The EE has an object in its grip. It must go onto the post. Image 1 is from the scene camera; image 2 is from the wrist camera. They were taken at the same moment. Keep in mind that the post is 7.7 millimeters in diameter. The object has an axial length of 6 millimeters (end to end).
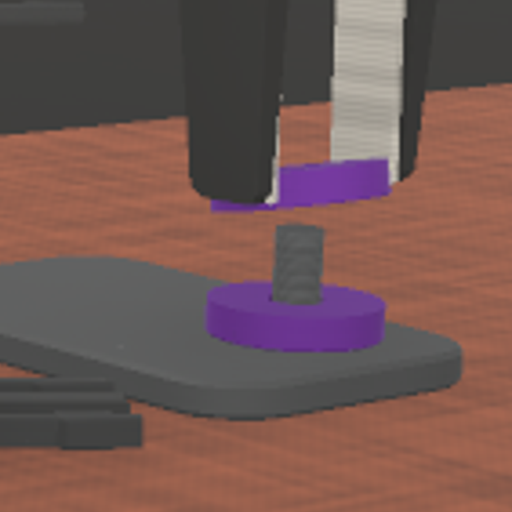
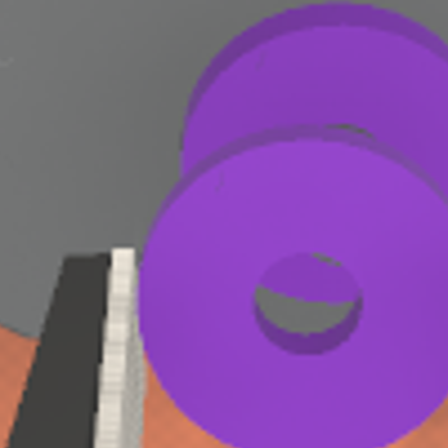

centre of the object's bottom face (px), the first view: [301, 203]
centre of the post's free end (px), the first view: [300, 228]
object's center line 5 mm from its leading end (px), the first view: [297, 171]
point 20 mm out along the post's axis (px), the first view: [306, 101]
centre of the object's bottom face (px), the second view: [305, 283]
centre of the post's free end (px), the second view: [343, 226]
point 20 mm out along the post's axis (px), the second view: [355, 345]
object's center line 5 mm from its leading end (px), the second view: [307, 302]
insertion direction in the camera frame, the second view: [0.05, -0.40, 0.92]
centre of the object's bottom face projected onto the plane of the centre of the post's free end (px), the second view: [303, 256]
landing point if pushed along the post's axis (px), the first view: [299, 233]

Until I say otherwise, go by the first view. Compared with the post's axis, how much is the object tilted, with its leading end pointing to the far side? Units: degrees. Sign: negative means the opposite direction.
-8

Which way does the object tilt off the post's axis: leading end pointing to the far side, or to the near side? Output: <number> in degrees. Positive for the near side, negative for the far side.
8

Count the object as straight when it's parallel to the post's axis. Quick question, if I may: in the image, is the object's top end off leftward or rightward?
It is off 9° leftward.

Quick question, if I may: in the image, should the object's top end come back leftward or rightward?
It should come back 9° rightward.

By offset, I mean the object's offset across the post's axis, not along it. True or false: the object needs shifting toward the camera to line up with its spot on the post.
False
